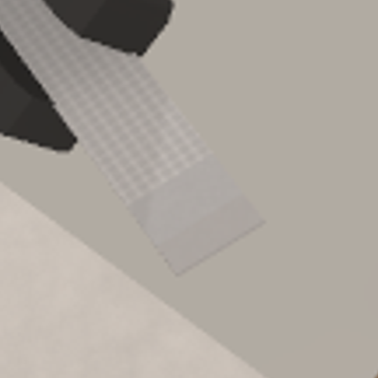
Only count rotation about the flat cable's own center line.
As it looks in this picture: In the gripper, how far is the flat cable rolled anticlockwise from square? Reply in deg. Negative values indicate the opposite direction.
-31
